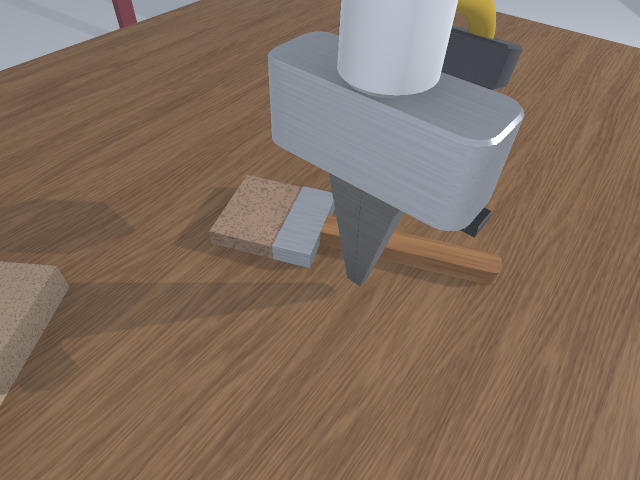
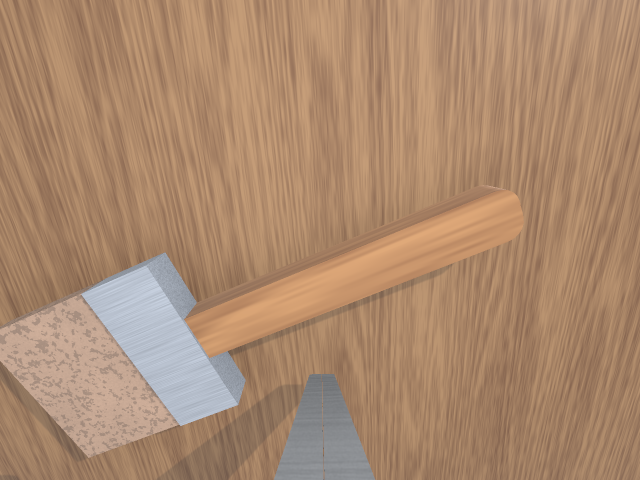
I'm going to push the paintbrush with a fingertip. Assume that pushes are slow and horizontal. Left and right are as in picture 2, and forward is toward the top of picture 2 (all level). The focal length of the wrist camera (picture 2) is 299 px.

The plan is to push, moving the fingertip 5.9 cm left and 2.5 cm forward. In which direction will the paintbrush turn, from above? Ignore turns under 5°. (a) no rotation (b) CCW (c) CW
a

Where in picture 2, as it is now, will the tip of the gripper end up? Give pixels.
(162, 327)

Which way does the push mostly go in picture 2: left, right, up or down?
left

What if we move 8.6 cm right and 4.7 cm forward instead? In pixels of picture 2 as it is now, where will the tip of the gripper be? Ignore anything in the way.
(564, 269)

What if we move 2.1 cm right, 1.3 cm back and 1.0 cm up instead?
(376, 428)
